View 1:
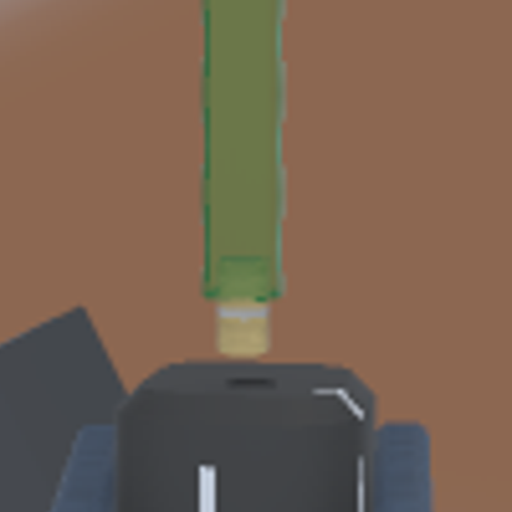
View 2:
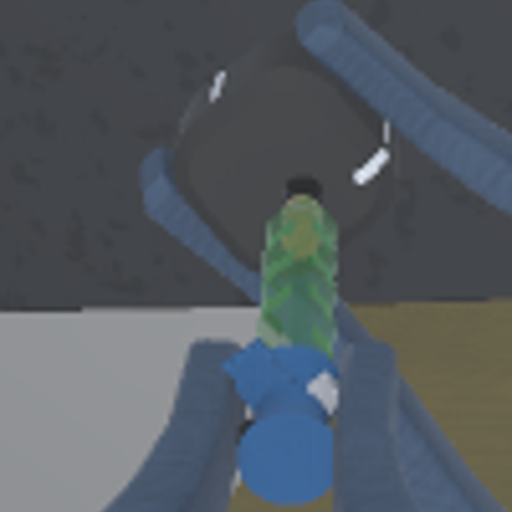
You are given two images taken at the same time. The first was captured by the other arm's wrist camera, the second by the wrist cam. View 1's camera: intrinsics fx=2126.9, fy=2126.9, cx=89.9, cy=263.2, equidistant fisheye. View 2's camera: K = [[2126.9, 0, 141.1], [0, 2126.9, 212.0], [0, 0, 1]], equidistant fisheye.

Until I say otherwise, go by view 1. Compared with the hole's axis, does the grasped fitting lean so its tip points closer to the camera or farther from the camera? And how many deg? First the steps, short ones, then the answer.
If it were straight, the grasped fitting would be seen about 81° from end-on
It's seen about 79° from end-on
Its tail end leans 81 - 79 = 2° closer to the camera, so its tip points farther from the camera
So: farther, 2°

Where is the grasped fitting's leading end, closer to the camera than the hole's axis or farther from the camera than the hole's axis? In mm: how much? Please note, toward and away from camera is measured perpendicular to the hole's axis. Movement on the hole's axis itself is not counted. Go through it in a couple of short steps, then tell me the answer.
View 1: tip at (242,351), hole at (251,383)
View 2: tip at (302,212), hole at (303,195)
Let g be the gap along the axis, d the offset away from view 1's camera, and s the offset to the right in view 1
s ≈ -0.8 mm
In view 1 it looks 2.7 mm out along the axis: 0.99 g + 0.17 d = 2.7
In view 2 it looks 0.1 mm across the axis (right is positive): -0.82 d + 0.57 s = 0.1
Solving: g = 2.8 mm, d = -0.7 mm
So: closer, 0.7 mm
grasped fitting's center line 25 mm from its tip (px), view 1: (243,52)
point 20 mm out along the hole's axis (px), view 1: (252,146)
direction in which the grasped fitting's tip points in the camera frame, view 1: [0.01, 0.99, 0.14]
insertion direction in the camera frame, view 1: [0.01, 0.99, 0.11]
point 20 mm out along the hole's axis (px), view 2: (294,262)
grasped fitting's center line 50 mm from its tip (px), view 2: (291,424)
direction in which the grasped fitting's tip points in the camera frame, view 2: [0.09, -0.37, 0.93]
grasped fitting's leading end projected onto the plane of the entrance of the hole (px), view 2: (303,203)
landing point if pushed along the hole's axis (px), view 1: (242,384)
